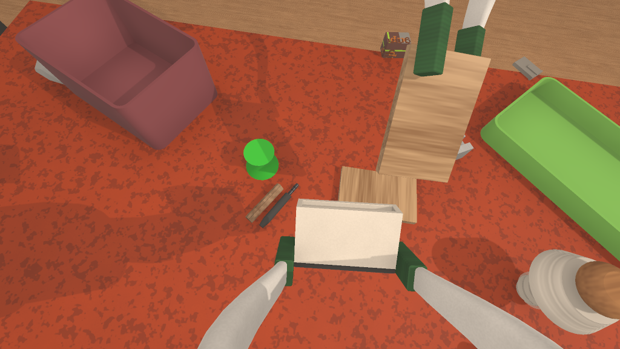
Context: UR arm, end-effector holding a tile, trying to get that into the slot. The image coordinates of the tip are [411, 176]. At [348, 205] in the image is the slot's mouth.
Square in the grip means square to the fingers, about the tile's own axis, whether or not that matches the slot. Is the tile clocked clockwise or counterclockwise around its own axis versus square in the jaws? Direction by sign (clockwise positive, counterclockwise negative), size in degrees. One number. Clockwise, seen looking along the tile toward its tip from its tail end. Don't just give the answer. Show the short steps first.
Across its tip, its midline runs from [376, 172] to [444, 180]
Square in the fingers, that would run from [387, 179] to [431, 173]
So it's rolled about 30° clockwise
Final answer: 30

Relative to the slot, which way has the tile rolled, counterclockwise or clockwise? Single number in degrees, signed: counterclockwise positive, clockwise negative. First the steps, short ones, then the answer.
Across its tip, its midline runs from [376, 172] to [444, 180]
Matched to the slot, that would run from [375, 170] to [446, 182]
So it's rolled about 7° counterclockwise
Final answer: 7

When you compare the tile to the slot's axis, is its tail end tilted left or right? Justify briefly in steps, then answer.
Tip at [411, 176]
50 mm back along its center line: [435, 96]
If it were straight, that would be at [422, 94]
The difference has a component of 12.2 px right
At about 1.83 px/mm, that's 12.2 / 1.83 = 6.7 mm
Its tail end leans asin(6.7 / 50) = 8° that way, so its tip points left
Final answer: right

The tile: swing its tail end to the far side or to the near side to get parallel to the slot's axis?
far side

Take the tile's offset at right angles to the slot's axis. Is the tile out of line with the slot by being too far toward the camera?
No

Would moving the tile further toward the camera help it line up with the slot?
Yes

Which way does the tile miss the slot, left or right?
right

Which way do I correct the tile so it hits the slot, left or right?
left

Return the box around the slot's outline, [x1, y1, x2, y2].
[302, 200, 396, 211]

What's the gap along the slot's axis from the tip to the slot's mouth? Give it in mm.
9.2 mm

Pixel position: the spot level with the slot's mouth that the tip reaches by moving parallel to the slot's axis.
[409, 190]

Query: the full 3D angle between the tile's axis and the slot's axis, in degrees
9°
